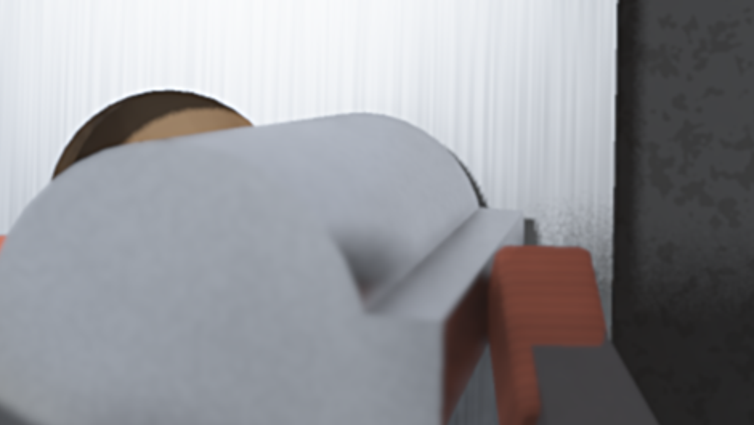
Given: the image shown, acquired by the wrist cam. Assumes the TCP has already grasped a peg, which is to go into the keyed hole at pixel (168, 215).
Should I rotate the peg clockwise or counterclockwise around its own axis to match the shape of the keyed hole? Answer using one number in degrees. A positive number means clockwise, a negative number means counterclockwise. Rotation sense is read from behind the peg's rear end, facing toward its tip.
0
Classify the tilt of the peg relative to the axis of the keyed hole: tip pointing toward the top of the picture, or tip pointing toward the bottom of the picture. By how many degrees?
down, 1°
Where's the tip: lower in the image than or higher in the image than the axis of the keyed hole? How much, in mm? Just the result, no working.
lower, 0.9 mm
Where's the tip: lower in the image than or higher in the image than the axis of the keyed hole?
lower
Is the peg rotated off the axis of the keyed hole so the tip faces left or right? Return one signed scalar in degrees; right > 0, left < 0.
+9
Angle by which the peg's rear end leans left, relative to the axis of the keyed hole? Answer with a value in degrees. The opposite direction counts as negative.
+9
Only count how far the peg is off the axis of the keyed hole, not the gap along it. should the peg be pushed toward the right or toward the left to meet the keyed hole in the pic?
toward the left
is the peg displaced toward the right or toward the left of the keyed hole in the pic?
toward the right
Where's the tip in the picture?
(362, 232)
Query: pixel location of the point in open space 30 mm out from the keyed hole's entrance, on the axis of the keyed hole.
(92, 258)
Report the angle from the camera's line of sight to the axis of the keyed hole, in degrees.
17°
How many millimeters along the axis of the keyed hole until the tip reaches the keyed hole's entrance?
5.0 mm
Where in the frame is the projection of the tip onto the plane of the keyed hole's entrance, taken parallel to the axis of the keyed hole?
(365, 226)
